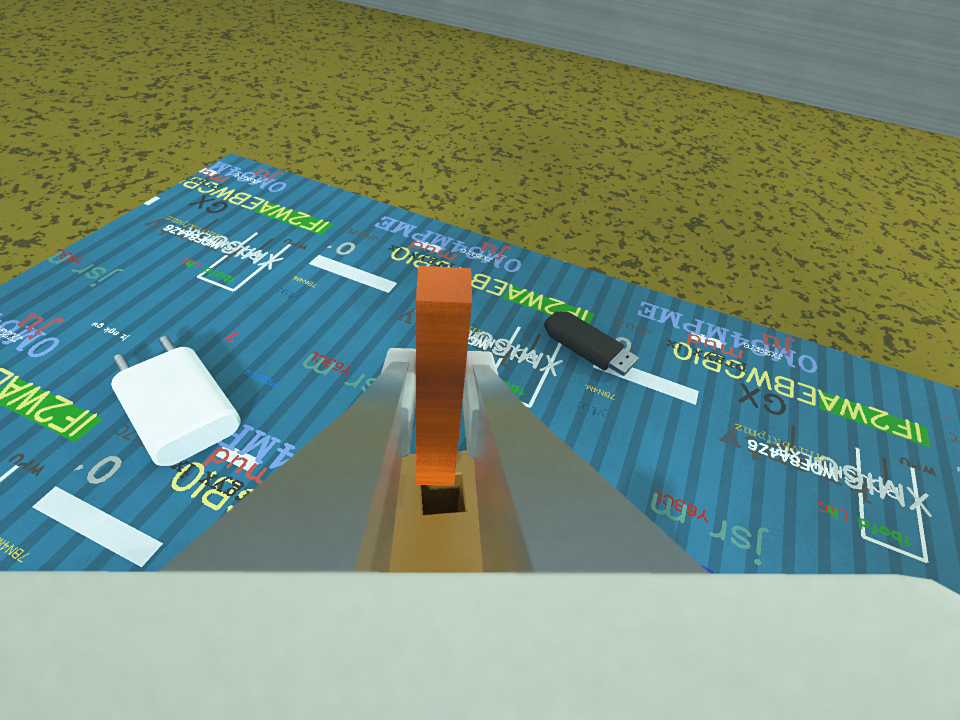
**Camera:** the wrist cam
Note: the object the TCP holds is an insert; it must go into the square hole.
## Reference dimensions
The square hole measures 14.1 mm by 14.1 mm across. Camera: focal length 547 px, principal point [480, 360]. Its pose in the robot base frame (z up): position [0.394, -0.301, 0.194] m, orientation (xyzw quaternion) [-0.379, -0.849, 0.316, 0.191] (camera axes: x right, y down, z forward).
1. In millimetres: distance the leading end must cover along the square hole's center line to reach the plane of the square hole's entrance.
8 mm
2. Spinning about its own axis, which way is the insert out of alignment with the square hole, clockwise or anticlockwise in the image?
It's out clockwise.
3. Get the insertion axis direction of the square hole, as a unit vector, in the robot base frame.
[0.00, 0.00, -1.00]
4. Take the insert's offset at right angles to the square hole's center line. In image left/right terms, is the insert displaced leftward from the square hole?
Yes
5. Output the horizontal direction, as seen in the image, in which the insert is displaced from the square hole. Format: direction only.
left
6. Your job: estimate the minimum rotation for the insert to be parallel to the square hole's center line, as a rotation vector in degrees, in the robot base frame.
[0, 0, 0]
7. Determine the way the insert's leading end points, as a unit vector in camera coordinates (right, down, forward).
[-0.09, 0.68, 0.73]
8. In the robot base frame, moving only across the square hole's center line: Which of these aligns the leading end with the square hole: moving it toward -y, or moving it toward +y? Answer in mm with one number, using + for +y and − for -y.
5
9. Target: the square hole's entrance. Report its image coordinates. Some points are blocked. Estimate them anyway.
[442, 493]
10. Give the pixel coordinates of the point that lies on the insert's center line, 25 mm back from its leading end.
[437, 423]
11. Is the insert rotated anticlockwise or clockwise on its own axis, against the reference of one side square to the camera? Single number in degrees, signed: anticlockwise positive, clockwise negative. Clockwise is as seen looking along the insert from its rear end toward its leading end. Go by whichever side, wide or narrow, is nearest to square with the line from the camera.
1
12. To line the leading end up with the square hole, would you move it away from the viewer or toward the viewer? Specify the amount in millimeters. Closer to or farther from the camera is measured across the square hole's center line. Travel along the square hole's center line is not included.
4 mm toward
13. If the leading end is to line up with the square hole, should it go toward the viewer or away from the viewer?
Toward
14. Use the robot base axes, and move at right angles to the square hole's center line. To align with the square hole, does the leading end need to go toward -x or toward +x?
+x
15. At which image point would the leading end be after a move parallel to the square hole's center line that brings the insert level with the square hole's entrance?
[434, 481]
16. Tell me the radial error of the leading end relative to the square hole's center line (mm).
5
